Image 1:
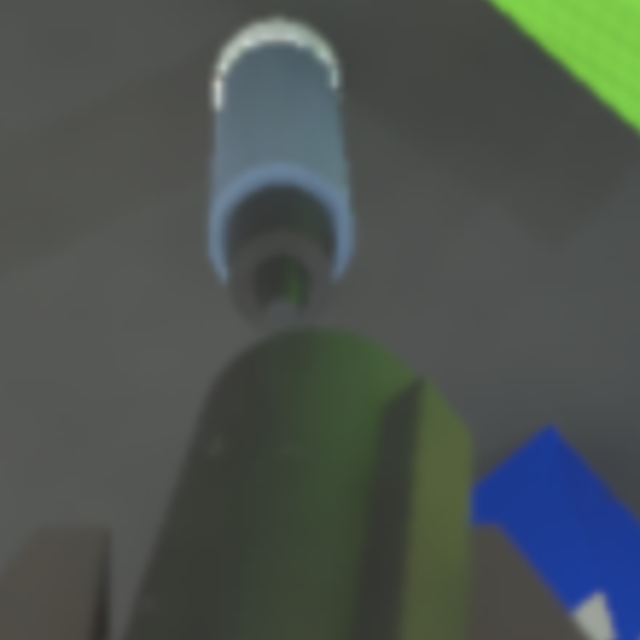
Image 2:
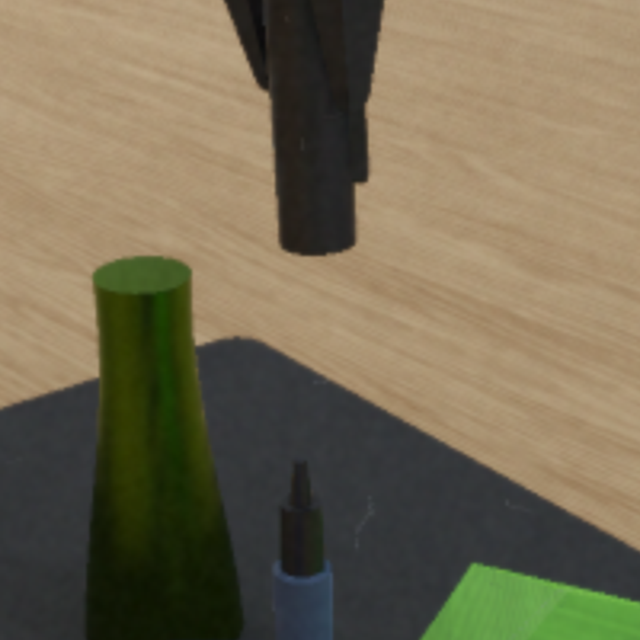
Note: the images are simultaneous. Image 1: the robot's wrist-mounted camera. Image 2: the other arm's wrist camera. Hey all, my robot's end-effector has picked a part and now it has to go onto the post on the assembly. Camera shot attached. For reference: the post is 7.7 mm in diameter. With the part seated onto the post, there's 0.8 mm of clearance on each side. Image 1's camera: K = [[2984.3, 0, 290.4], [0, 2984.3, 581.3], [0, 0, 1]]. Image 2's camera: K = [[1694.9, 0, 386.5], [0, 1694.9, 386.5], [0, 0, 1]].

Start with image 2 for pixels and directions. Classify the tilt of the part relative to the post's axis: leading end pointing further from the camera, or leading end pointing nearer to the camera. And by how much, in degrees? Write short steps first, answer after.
If it were straight, the part would be seen about 69° from end-on
It's seen about 73° from end-on
Its back end leans 73 - 69 = 4° further from the camera, so its leading end points nearer to the camera
So: Nearer, 4 deg

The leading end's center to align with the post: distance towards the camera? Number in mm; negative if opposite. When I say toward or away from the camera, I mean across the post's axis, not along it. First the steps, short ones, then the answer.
Image 2: leading end at (318, 244), post at (300, 459)
Image 1: leading end at (318, 444), post at (282, 316)
Let g be the gap along the axis, d the offset away from image 2's camera, and s the offset to the right in image 2
s ≈ 3.6 mm
In image 2 it looks 33.6 mm out along the axis: 0.88 g + 0.48 d = 33.6
In image 1 it looks 6.4 mm out along the axis: 0.26 g - 0.71 d - 0.66 s = 6.4
Solving: g = 37.4 mm, d = 1.4 mm
So: 1.4

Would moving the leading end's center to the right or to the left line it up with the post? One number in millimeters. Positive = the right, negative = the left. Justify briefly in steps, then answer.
Leading end at (318, 244), post at (300, 459)
Gap along the axis ≈ 37.5 mm
Pushed straight on, it lands at (321, 454)
Its miss has a component of 21.6 px to the right
Scale that way ≈ 6.02 px/mm
Offset = 21.6 / 6.02 = 3.6 mm
So: -3.6
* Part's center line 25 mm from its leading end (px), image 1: (284, 610)
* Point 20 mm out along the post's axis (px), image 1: (284, 409)
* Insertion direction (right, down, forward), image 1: [-0.01, -0.35, 0.94]
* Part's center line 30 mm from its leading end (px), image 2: (307, 53)
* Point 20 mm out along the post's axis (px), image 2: (297, 349)
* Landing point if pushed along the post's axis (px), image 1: (307, 261)

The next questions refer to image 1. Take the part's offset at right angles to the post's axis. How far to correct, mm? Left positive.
1.6 mm

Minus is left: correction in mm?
-1.6 mm
